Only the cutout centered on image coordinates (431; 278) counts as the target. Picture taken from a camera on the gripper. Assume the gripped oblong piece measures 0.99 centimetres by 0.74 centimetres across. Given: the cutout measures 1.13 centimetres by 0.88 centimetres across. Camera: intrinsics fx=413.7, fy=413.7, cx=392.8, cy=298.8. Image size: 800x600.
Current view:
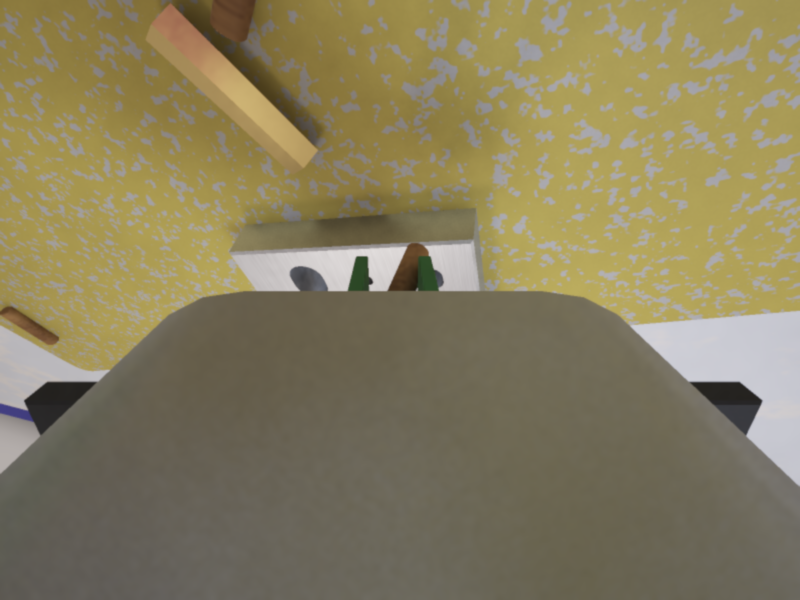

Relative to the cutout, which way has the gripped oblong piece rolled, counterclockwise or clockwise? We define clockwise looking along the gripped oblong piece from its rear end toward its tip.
Clockwise
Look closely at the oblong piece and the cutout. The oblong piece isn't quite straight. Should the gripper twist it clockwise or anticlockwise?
anticlockwise
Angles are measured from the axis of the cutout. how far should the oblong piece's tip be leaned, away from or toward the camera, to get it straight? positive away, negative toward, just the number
+5.1°
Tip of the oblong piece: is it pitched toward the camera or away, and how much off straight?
Toward, 5.1°
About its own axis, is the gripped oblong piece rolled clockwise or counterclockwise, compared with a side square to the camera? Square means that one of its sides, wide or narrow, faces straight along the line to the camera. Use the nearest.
Counterclockwise
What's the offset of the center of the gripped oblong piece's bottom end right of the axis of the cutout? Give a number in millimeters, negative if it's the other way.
-6.2
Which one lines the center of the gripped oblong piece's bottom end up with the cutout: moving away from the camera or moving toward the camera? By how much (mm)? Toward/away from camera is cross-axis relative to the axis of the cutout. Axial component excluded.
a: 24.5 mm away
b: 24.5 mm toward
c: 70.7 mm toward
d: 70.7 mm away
a
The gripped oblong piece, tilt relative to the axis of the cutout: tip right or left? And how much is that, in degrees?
Right, 9.3 degrees
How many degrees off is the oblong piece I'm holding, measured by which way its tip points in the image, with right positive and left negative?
9.3°
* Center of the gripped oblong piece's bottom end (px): [418, 252]
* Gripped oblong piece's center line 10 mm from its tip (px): [408, 276]
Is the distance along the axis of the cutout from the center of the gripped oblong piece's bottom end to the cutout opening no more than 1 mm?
No
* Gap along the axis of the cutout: 11.4 mm
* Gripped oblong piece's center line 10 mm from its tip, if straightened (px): [413, 275]
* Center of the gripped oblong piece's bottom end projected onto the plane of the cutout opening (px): [423, 228]
